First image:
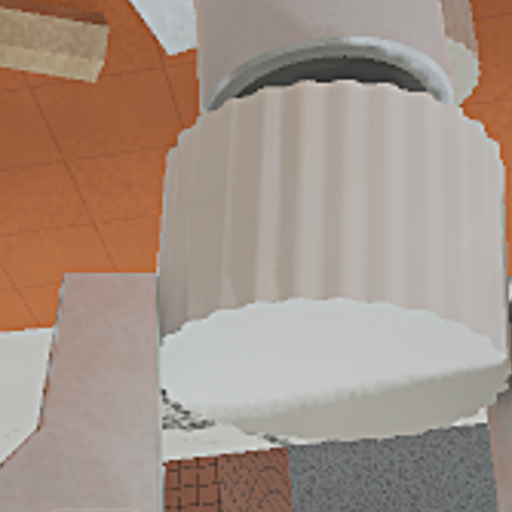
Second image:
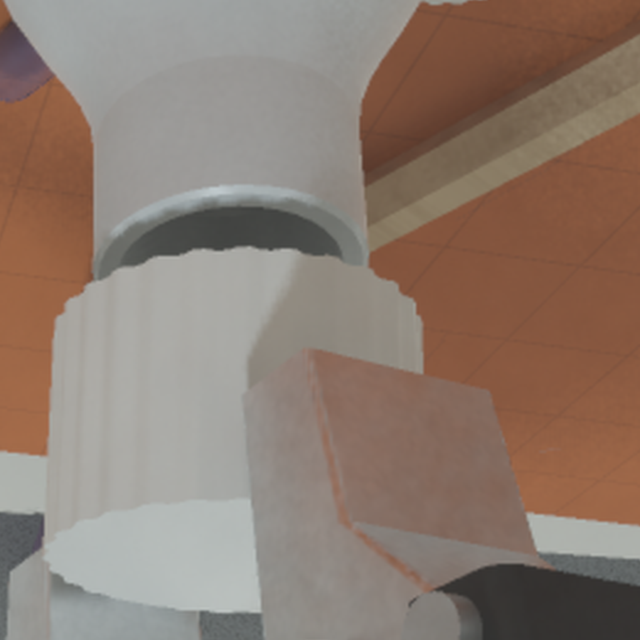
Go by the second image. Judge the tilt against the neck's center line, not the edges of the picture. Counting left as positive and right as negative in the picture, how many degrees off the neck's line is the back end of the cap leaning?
2°

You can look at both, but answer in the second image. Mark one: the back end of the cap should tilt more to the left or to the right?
right

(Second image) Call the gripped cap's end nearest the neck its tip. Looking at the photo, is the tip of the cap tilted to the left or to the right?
To the right.

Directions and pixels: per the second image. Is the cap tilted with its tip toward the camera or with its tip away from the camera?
It's tilted 5° with its tip toward the camera.

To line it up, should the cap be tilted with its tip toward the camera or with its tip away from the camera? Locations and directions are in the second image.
Tilt it 5° with its tip away from the camera.

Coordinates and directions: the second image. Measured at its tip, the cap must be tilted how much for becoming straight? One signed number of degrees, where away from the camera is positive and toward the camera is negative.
+5°
